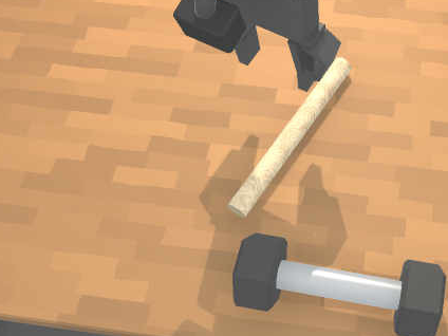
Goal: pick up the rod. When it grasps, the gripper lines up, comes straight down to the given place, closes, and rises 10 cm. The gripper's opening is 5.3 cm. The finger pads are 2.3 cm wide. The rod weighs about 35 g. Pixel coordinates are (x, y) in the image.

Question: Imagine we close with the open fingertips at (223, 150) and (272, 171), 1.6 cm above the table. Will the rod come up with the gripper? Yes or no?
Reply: No
